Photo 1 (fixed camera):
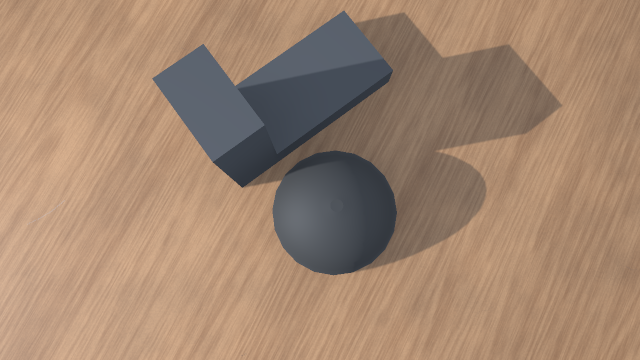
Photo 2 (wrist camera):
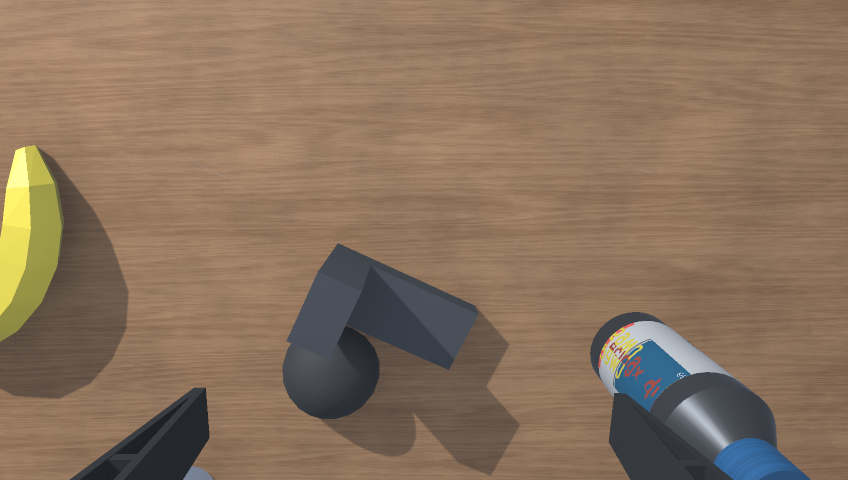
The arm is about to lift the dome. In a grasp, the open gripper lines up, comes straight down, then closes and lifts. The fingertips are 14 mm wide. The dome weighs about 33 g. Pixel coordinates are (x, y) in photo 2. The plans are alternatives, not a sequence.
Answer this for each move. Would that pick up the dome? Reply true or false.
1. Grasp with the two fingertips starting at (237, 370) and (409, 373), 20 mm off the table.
false
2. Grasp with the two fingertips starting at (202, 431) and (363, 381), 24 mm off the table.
false
